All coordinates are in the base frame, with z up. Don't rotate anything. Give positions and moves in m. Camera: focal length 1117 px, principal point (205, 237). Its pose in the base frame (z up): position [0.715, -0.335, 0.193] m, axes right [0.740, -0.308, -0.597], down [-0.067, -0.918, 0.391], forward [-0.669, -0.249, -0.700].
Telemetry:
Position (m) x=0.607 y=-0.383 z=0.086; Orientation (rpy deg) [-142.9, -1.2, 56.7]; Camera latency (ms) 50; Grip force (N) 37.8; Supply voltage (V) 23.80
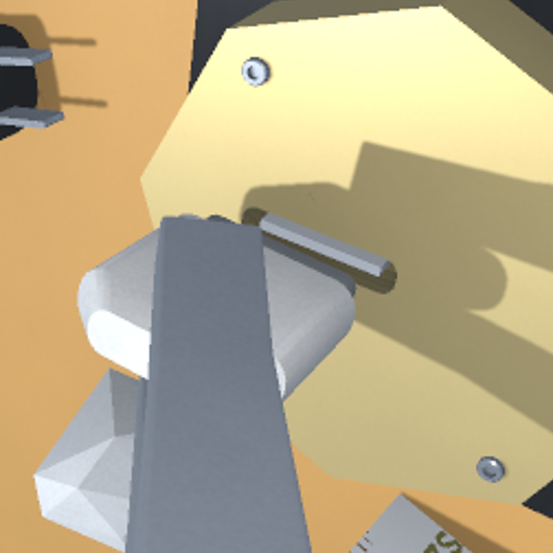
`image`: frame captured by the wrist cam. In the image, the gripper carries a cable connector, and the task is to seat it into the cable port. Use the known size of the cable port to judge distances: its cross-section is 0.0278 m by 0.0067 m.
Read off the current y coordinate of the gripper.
-0.383
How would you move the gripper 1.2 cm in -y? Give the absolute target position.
x=0.607 y=-0.395 z=0.086
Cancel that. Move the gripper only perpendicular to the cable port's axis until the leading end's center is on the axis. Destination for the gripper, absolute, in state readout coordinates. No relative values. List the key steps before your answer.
Now at x=0.607 y=-0.383 z=0.086
Move by x=0.003 y=-0.002 z=0.000
x: 0.607 + 0.003 = 0.610
y: -0.383 - 0.002 = -0.385
z: 0.086 + 0.000 = 0.086
So: x=0.610 y=-0.385 z=0.086
